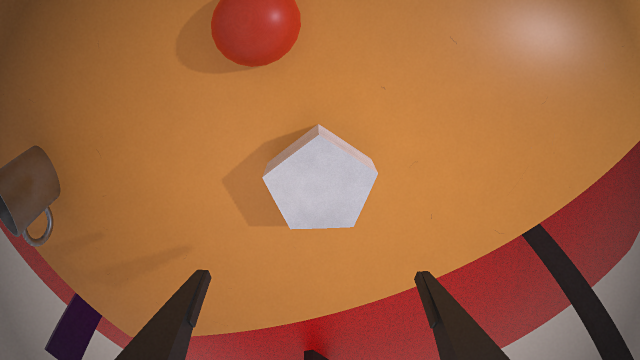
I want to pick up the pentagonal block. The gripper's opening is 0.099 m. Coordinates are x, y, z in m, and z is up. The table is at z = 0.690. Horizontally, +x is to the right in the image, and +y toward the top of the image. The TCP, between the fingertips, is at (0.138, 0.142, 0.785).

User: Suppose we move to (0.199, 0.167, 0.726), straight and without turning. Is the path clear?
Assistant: Yes

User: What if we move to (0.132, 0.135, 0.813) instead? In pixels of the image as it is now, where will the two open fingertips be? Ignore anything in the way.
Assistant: (188, 327) and (415, 332)

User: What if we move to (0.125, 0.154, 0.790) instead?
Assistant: (175, 262) and (397, 269)

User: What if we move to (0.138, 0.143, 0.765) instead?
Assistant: (221, 244) and (404, 245)
